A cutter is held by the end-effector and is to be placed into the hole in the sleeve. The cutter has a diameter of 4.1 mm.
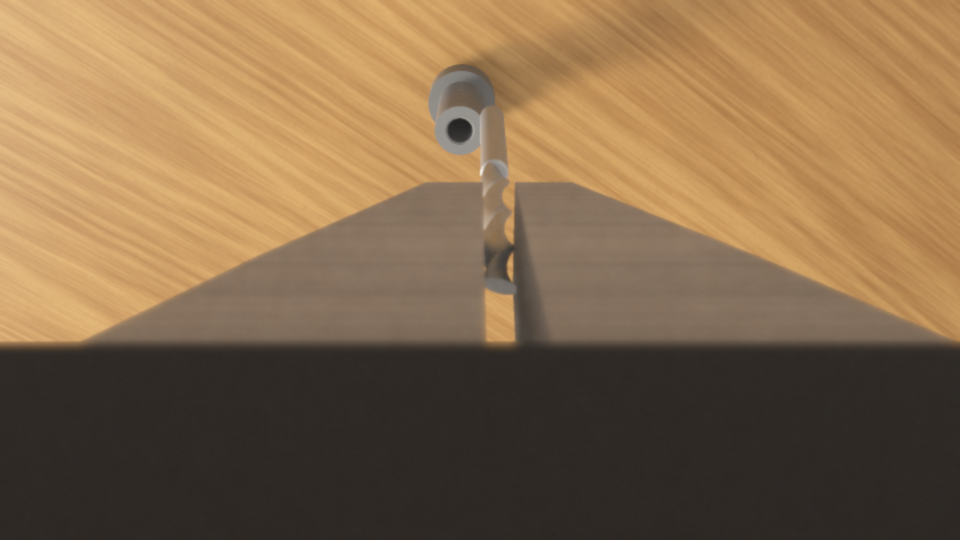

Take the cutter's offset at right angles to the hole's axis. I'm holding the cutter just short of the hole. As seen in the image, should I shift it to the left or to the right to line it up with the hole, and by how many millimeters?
To the left, 6 mm

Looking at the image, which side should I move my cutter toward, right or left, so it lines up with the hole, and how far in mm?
Left, 6 mm

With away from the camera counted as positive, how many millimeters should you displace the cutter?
3 mm

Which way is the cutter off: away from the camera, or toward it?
toward

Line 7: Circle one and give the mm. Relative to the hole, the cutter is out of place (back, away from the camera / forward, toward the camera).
Forward, toward the camera, 3 mm
